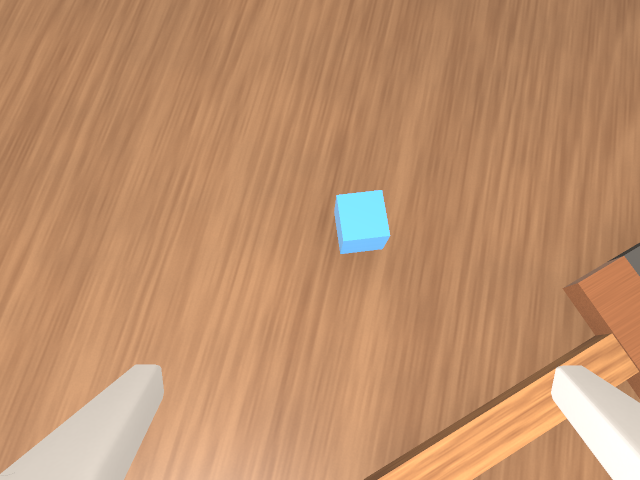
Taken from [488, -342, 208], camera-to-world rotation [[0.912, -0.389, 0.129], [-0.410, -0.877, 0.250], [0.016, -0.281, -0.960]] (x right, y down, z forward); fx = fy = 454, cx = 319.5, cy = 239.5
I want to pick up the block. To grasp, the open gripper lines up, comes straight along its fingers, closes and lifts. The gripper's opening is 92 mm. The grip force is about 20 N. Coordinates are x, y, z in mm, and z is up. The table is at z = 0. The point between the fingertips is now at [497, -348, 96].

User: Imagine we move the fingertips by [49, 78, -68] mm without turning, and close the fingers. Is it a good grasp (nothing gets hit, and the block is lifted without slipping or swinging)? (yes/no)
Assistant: no
